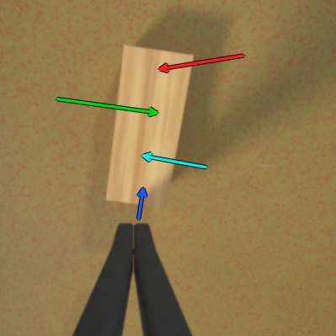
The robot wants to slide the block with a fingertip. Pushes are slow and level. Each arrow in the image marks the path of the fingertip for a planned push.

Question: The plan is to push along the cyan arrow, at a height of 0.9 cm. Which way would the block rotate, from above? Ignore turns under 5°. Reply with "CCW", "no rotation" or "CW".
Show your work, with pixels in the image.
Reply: The push goes from [205, 167] to [143, 155].
In the image, it goes mostly left.
The center of mass is at [145, 129].
The push's line passes below the center of mass.
Pushing left, below the center of mass, turns it clockwise.
Answer: CW
